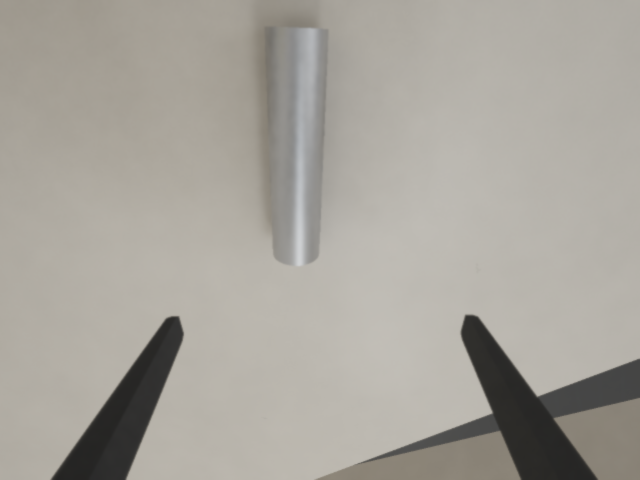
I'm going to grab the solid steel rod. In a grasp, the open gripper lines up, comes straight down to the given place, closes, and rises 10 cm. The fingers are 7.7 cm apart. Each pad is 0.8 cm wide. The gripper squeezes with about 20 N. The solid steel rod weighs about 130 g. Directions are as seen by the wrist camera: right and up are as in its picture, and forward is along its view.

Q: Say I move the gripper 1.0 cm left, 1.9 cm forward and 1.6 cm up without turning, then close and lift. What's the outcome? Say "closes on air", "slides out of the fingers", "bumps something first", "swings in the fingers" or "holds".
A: closes on air
